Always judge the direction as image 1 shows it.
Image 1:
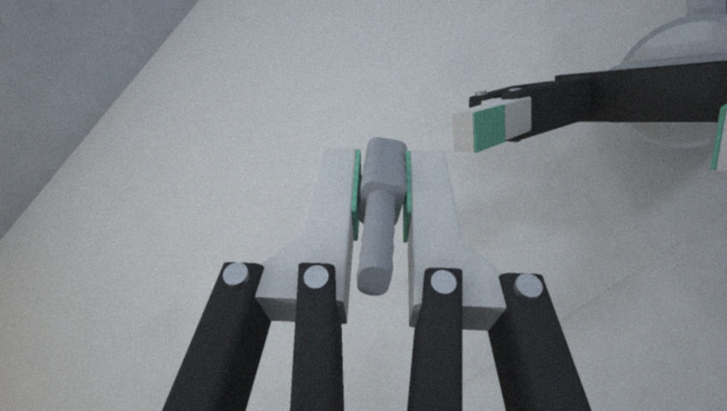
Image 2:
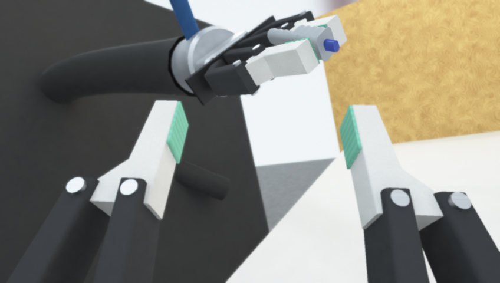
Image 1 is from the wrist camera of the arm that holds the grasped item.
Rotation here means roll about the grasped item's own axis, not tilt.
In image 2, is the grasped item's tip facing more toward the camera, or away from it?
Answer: Toward
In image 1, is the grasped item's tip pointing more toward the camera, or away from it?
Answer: Away
